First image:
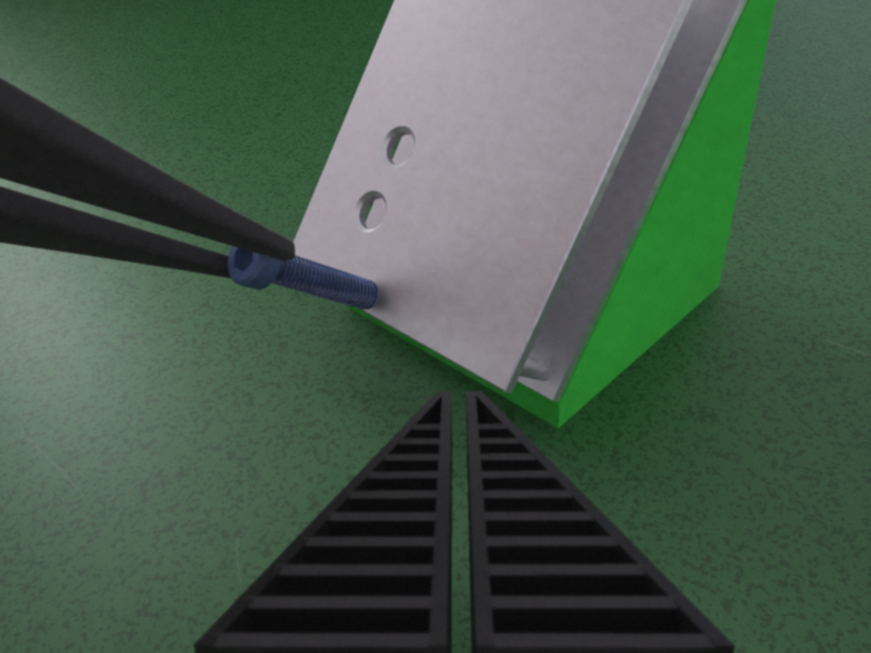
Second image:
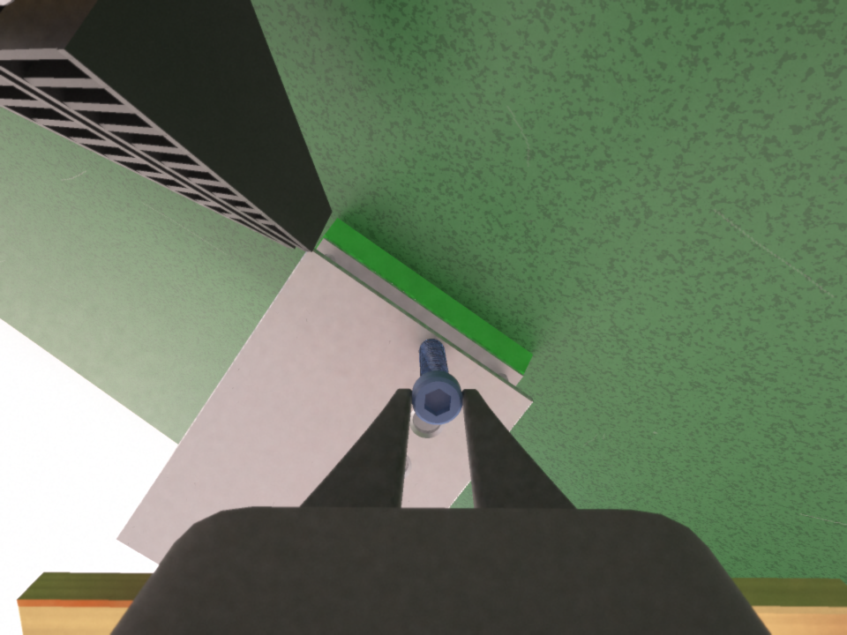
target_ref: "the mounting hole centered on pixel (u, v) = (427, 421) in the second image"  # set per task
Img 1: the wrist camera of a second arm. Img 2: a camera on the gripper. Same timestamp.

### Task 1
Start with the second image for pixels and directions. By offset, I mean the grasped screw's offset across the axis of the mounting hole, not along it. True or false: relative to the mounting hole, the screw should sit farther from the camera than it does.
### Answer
True
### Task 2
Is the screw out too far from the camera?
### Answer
No
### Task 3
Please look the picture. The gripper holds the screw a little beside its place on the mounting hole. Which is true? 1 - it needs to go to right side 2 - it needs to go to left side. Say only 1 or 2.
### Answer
2
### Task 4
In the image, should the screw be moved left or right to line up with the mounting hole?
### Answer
Left
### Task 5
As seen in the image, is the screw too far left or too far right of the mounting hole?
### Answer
Too far right
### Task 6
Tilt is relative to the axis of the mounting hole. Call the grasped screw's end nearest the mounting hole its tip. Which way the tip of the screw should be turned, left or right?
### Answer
It should be turned to the right.
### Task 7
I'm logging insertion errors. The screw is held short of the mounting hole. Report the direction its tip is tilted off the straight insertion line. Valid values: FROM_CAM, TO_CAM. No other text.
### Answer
TO_CAM
